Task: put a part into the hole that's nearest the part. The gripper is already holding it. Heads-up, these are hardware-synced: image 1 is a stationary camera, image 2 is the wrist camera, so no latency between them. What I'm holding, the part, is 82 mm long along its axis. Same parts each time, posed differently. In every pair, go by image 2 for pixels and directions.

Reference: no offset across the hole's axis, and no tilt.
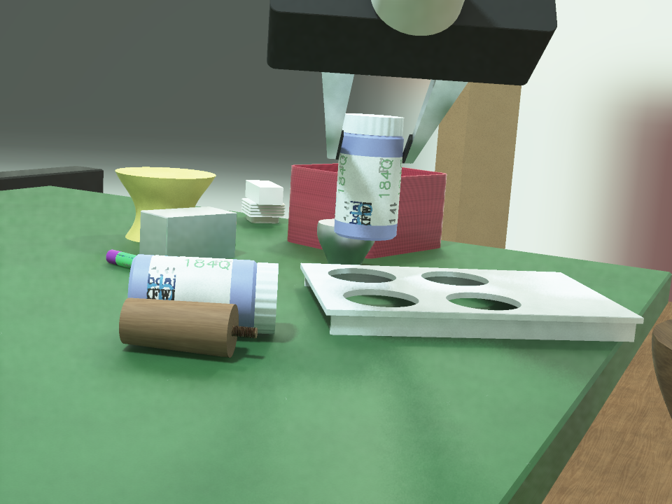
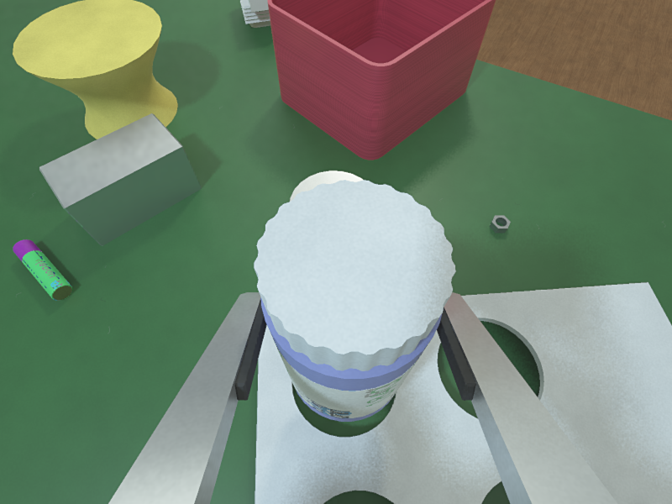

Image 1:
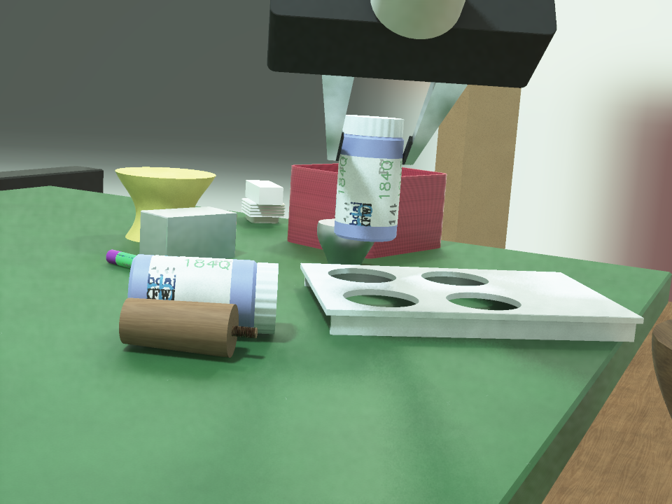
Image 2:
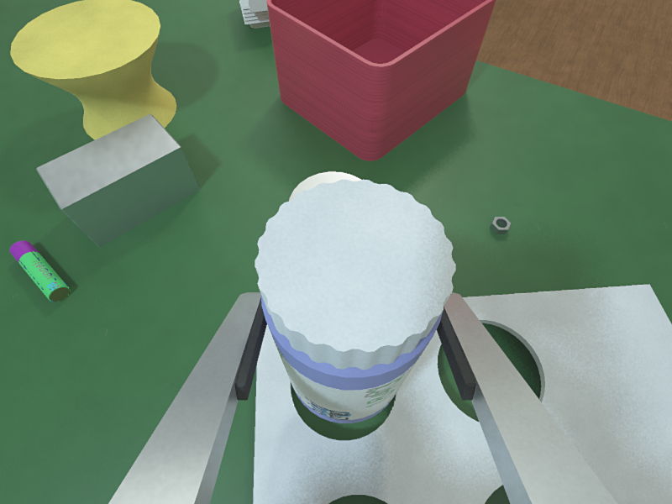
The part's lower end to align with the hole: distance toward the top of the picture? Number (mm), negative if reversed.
-0.6
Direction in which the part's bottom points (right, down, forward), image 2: [0.00, 0.52, 0.85]
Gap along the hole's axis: 26.9 mm

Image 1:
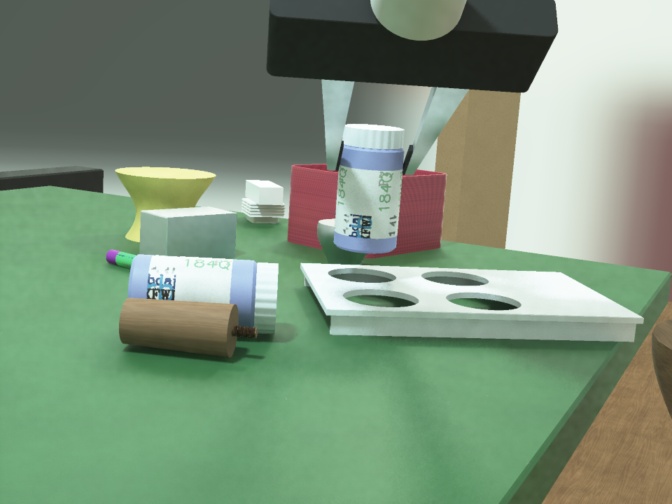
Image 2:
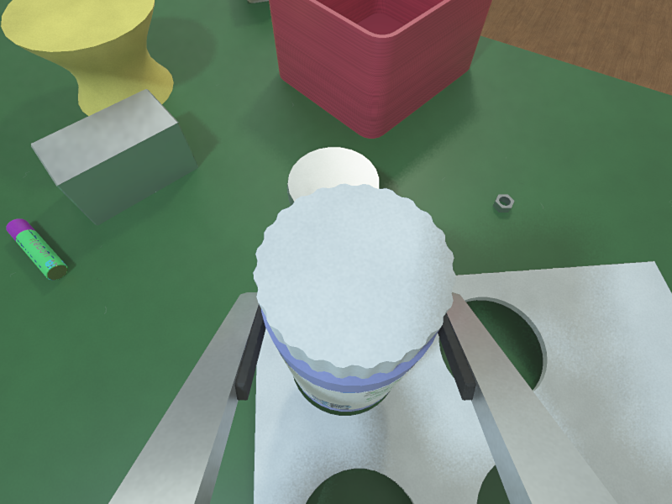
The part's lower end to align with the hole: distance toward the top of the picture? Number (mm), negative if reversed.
3.1
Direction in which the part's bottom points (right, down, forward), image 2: [0.00, 0.45, 0.89]
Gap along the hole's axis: 20.5 mm

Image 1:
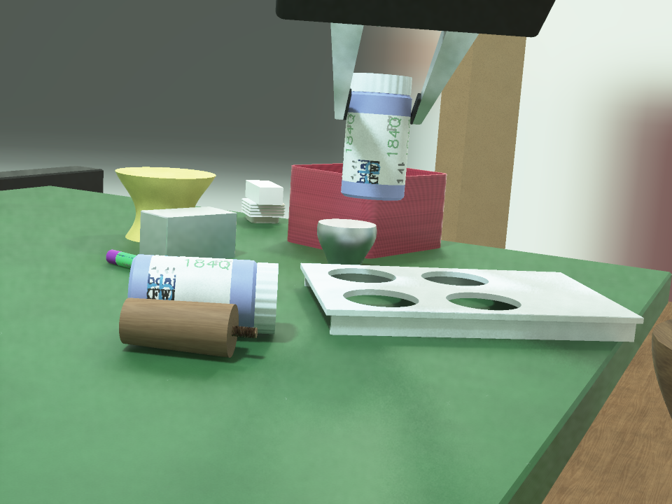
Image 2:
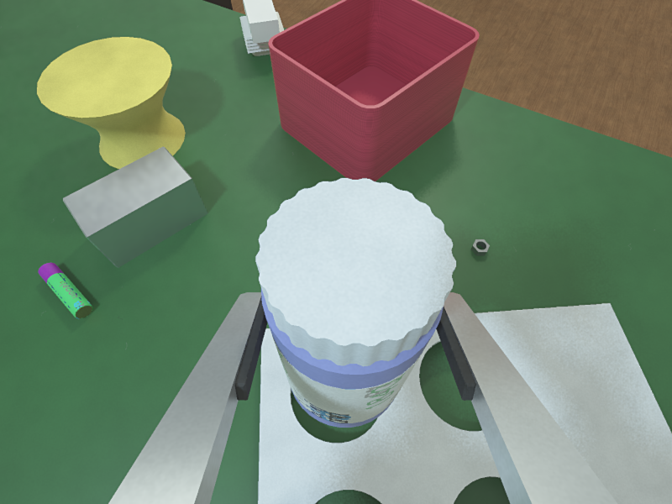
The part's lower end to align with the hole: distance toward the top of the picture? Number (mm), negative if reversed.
2.0
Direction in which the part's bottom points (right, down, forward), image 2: [-0.01, 0.55, 0.84]
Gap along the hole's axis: 54.9 mm

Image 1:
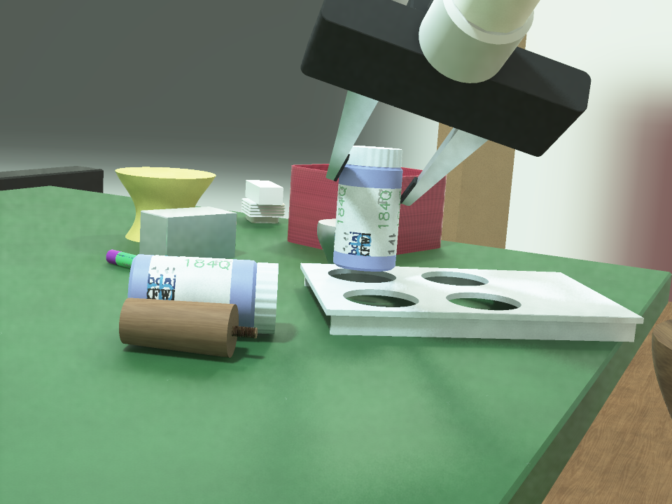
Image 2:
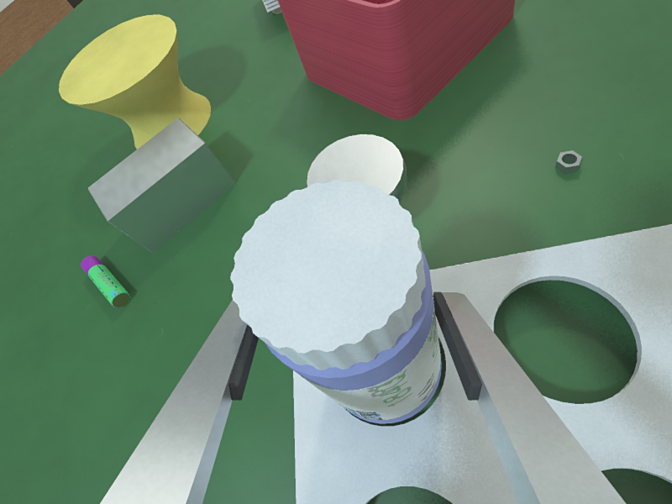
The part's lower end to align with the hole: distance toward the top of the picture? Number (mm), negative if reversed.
2.4
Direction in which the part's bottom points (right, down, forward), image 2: [0.26, 0.51, 0.82]
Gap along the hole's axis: 6.7 mm

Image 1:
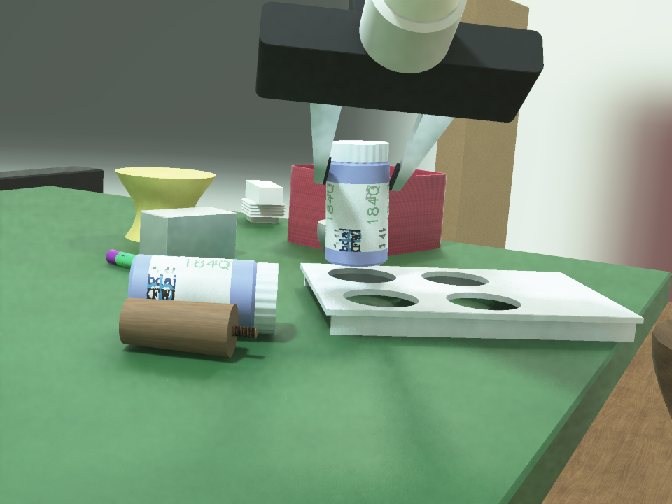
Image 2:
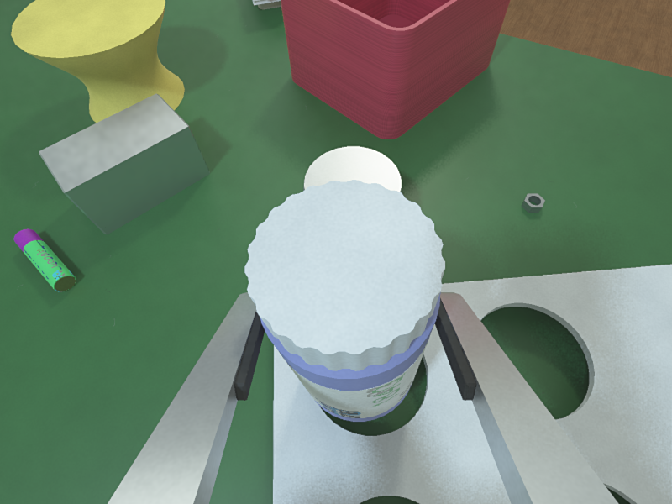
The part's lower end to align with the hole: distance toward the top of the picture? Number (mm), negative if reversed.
-1.2
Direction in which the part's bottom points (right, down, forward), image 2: [0.09, 0.51, 0.86]
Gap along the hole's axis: 9.5 mm
